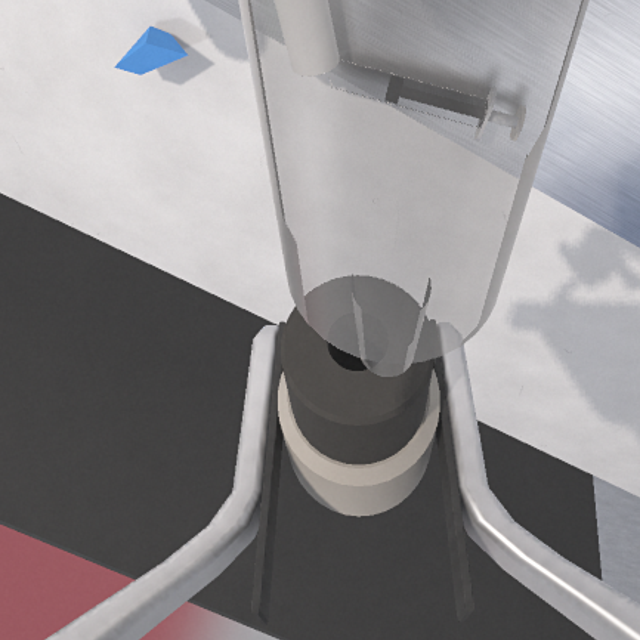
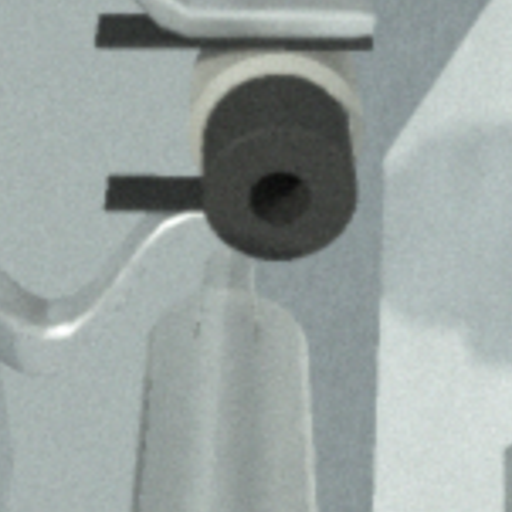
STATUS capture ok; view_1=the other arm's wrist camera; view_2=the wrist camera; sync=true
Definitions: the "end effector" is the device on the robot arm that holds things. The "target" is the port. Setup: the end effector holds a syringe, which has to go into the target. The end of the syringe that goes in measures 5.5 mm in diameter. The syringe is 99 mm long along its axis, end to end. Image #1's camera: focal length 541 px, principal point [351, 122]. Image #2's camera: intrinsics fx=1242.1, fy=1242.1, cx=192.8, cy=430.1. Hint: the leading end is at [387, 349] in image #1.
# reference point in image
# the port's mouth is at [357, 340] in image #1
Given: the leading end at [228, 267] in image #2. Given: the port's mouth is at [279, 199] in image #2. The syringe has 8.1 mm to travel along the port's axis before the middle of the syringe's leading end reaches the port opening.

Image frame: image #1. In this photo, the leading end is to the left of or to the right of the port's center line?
Right
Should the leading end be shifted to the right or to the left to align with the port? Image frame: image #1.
Left
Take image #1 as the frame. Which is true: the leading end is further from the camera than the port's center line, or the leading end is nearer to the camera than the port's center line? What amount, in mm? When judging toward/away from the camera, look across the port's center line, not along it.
4.8 mm nearer
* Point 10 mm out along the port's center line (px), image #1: [356, 283]
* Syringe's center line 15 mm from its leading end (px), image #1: [393, 236]
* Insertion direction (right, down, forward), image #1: [0.02, 0.75, 0.66]
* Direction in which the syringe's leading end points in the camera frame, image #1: [0.02, 0.74, 0.67]
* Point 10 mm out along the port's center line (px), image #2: [282, 259]
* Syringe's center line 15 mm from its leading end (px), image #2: [226, 372]
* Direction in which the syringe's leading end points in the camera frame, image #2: [0.03, -0.68, 0.73]
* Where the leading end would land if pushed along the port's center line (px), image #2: [228, 219]
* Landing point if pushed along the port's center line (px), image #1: [384, 391]
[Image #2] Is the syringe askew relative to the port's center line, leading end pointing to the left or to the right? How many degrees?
0.6° right
